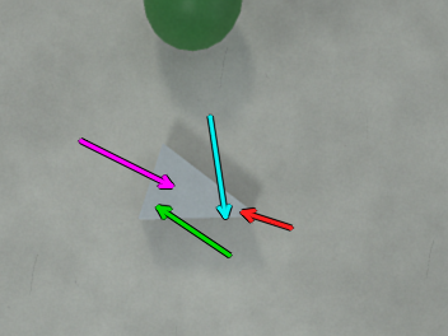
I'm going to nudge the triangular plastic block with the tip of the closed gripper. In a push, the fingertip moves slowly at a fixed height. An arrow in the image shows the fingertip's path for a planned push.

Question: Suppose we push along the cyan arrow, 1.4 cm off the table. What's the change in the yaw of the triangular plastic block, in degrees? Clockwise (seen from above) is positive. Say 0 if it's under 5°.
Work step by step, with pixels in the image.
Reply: The push goes from (210, 116) to (225, 216).
In the image, it goes mostly down.
The center of mass is at (185, 194).
The push's line passes right of the center of mass.
Pushing down, right of the center of mass, turns it clockwise.
Answer: 34
